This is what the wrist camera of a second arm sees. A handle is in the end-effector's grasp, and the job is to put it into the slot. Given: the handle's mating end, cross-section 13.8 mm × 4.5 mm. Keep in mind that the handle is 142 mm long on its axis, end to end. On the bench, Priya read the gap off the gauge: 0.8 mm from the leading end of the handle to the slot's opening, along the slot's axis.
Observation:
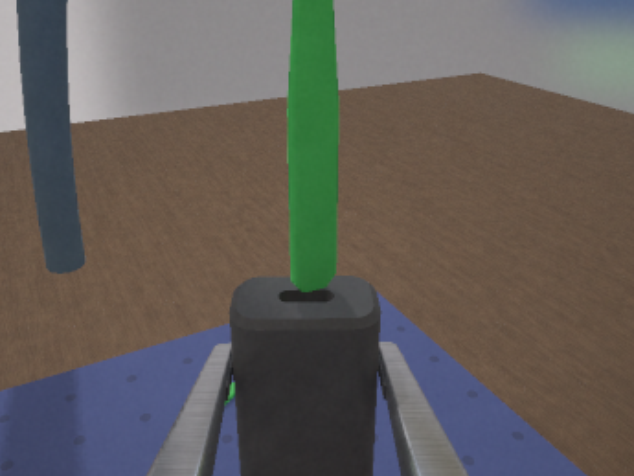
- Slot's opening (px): [306, 296]
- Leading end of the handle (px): [313, 287]
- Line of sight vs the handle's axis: 57.1°
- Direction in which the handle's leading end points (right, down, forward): [0.01, 0.92, 0.38]
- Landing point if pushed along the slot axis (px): [313, 289]
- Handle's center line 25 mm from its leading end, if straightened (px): [313, 207]

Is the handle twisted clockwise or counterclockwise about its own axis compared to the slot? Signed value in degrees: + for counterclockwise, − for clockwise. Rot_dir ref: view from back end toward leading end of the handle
24.4

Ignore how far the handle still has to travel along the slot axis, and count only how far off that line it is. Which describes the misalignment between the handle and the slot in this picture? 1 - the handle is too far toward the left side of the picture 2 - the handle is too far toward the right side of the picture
2

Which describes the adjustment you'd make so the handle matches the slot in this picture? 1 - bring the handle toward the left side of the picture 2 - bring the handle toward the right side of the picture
1
